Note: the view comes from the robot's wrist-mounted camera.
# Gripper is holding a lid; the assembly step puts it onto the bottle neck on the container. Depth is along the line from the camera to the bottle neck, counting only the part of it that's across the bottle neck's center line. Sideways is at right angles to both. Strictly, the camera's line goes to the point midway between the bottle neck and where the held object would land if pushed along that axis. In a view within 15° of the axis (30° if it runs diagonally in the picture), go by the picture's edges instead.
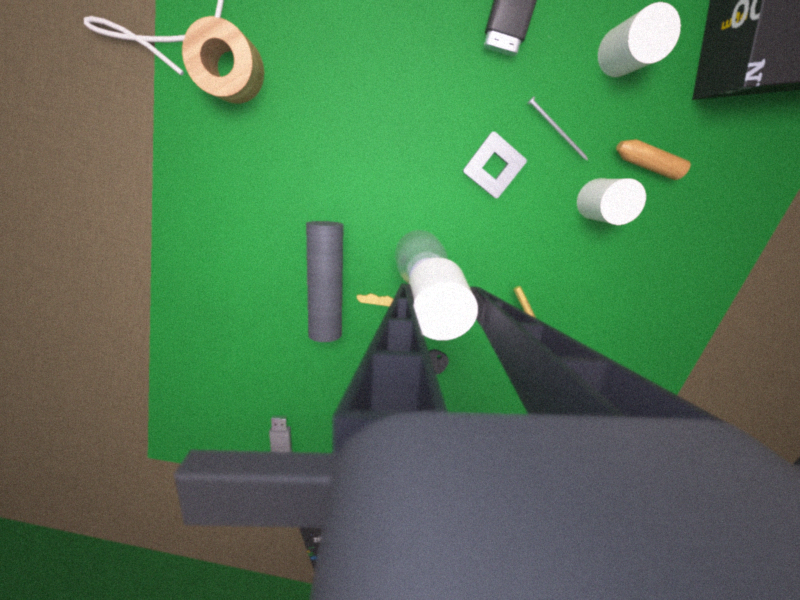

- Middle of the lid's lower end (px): (436, 283)
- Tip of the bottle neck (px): (429, 277)
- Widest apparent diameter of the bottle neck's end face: 38 px
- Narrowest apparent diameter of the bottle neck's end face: 36 px
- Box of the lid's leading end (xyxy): [409, 258, 464, 308]
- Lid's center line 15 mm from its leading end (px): (440, 297)
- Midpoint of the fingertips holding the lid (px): (439, 295)
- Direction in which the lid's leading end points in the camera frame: [0.01, -0.45, 0.89]
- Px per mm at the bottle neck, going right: 1.8
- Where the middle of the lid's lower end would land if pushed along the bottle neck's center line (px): (430, 271)
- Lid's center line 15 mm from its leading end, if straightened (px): (441, 293)

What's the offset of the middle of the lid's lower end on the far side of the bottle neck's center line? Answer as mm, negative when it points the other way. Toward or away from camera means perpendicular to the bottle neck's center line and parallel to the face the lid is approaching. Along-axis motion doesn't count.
-2.5

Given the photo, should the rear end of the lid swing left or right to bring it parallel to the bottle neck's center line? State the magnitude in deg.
4.5 degrees right

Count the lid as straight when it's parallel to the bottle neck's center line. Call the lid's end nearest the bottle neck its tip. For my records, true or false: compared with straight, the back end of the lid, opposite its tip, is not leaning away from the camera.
False

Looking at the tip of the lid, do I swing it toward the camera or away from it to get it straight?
Away

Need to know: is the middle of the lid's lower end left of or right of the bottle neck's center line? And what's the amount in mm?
2.0 mm right

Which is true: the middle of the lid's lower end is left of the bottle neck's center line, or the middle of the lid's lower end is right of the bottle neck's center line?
Right
